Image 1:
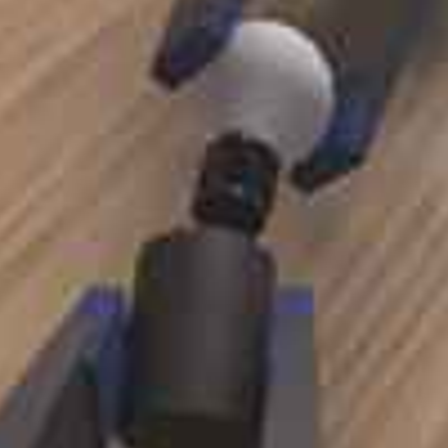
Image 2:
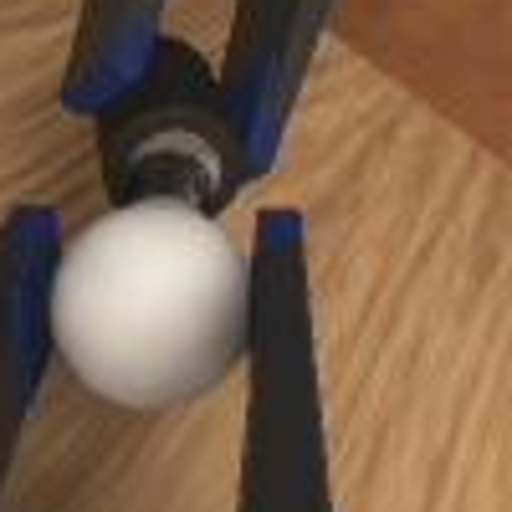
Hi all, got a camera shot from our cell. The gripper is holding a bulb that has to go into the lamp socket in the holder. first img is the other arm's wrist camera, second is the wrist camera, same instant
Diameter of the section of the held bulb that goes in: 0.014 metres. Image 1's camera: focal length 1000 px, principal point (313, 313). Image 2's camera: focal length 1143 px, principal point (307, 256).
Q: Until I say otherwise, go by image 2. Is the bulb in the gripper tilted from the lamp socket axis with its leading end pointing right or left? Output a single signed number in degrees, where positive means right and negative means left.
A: 11
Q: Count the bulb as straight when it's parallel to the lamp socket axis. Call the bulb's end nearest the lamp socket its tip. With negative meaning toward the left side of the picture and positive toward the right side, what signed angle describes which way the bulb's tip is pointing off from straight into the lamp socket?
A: +11°
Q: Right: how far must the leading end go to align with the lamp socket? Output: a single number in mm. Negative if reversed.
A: 1.2
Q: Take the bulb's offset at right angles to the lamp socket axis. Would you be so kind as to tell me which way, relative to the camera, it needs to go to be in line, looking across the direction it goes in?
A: Away from the camera
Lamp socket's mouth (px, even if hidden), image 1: (207, 263)
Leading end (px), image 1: (228, 217)
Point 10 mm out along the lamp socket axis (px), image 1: (211, 213)
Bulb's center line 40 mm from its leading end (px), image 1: (266, 66)
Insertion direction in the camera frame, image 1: [-0.01, 0.88, -0.47]
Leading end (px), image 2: (170, 185)
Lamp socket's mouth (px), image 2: (174, 173)
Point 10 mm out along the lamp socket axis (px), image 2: (182, 204)
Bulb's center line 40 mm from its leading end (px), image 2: (148, 351)
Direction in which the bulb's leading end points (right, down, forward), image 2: [-0.03, -0.59, 0.81]
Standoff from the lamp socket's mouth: 8.5 mm
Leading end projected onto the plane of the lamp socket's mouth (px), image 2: (163, 159)
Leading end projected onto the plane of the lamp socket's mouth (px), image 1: (225, 260)
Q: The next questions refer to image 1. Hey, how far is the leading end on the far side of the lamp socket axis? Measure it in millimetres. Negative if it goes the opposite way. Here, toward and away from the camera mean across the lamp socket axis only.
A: -1.4
